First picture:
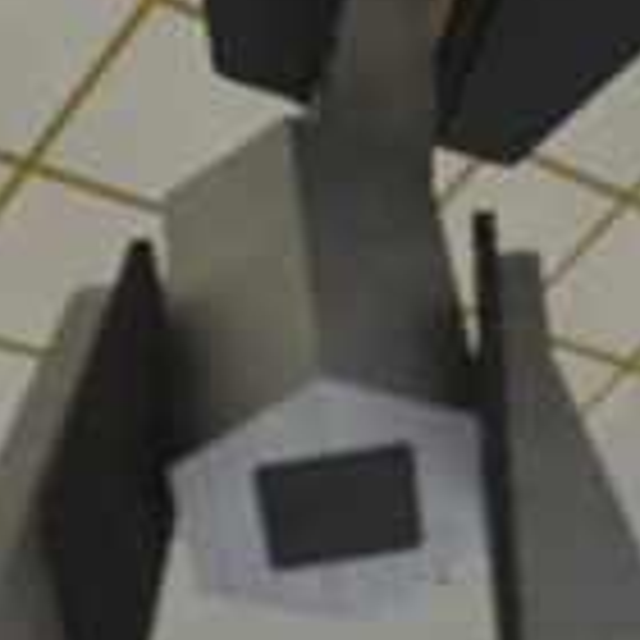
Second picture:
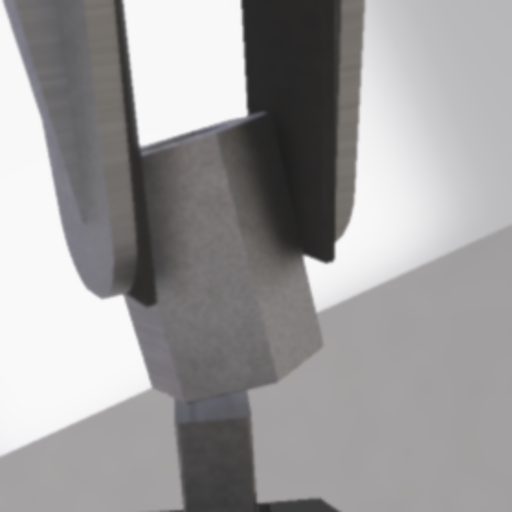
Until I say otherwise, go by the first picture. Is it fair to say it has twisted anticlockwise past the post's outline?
Yes
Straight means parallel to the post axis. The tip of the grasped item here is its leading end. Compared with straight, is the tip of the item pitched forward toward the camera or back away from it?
The tip is pitched forward toward the camera.
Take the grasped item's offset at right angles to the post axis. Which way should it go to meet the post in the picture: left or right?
Right
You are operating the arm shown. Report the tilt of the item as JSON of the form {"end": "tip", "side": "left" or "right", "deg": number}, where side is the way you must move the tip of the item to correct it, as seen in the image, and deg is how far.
{"end": "tip", "side": "right", "deg": 9.9}
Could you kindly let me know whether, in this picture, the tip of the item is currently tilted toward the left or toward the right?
The tip is tilted toward the left.
